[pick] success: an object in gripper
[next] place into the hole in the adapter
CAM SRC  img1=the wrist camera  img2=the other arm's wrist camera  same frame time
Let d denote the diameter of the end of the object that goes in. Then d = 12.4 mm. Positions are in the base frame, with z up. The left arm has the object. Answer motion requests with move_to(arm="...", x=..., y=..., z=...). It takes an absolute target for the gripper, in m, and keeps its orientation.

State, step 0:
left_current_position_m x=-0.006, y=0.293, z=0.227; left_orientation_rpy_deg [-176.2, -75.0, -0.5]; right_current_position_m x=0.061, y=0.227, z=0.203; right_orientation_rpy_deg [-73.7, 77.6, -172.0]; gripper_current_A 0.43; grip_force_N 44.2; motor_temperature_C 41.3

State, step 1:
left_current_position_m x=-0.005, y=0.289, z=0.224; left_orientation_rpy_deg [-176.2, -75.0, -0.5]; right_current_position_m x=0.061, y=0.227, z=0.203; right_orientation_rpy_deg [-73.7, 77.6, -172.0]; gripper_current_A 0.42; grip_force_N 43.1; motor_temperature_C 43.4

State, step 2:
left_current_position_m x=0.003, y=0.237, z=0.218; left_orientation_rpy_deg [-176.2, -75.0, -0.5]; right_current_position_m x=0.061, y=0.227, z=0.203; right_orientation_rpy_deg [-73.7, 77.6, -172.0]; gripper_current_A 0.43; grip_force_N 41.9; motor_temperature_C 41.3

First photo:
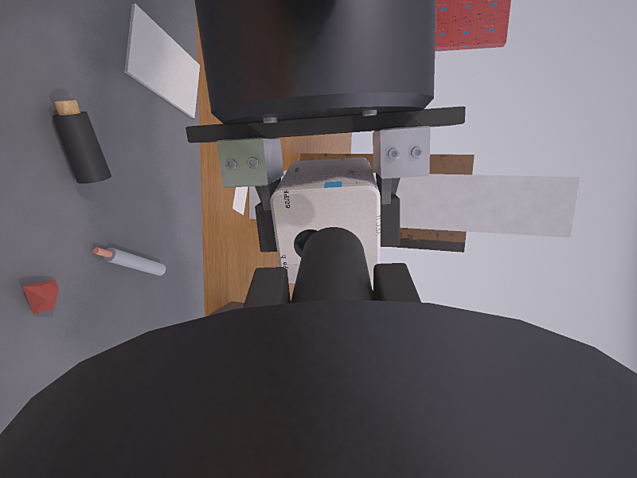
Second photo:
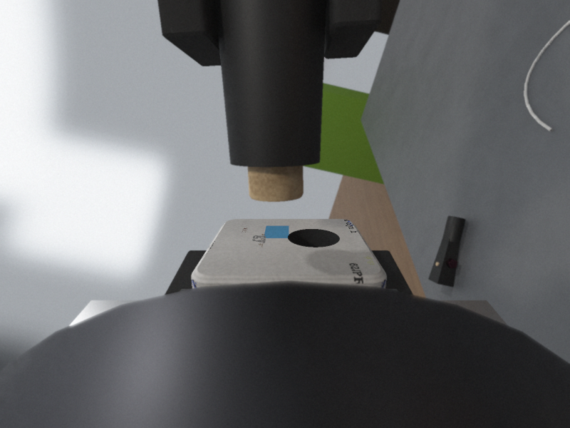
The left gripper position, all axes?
x=0.003, y=0.237, z=0.218
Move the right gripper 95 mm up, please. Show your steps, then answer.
Now at x=0.061, y=0.227, z=0.203
Move by x=0.000, y=0.000, z=0.095
x: 0.061 + 0.000 = 0.061
y: 0.227 + 0.000 = 0.227
z: 0.203 + 0.095 = 0.298
So: move_to(arm="right", x=0.061, y=0.227, z=0.298)
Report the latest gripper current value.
0.43 A
